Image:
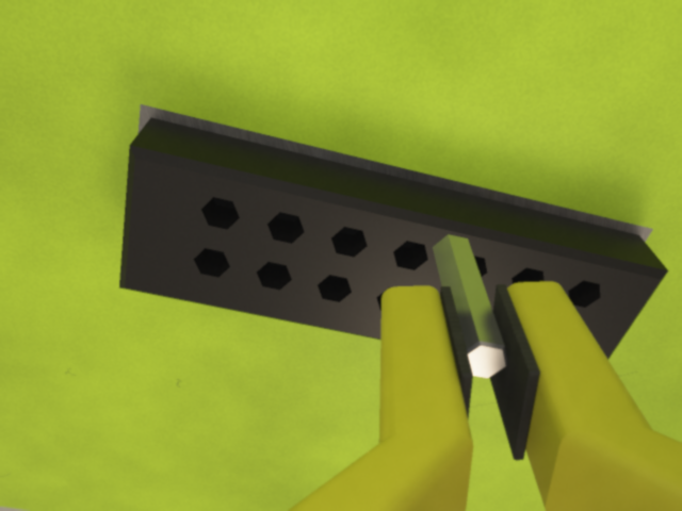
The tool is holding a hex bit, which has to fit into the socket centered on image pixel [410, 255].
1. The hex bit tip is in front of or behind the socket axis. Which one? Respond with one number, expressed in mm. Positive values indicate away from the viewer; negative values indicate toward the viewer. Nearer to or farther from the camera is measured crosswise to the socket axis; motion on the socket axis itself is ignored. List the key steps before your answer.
Leading end at (451, 250), socket at (410, 255)
Gap along the axis ≈ 14.4 mm
Pushed straight in, it lands at (440, 213)
Its miss has a component of 34.4 px toward the viewer
Scale that way ≈ 3.92 px/mm
Offset = 34.4 / 3.92 = 8.8 mm
Answer: -8.8

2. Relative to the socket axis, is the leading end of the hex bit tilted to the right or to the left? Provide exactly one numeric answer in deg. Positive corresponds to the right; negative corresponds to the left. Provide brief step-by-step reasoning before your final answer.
Leading end at (451, 250)
30 mm back along its center line: (483, 358)
If it were straight, that would be at (483, 358)
The difference has a component of 0.0 px to the right
At about 6.84 px/mm, that's 0.0 / 6.84 = 0.0 mm
Its rear end leans asin(0.0 / 30) = 0° that way
Answer: 0
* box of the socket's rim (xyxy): [393, 241, 427, 270]
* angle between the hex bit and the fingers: 0°
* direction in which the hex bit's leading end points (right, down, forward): [-0.01, -0.54, 0.84]
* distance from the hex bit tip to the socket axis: 12.1 mm
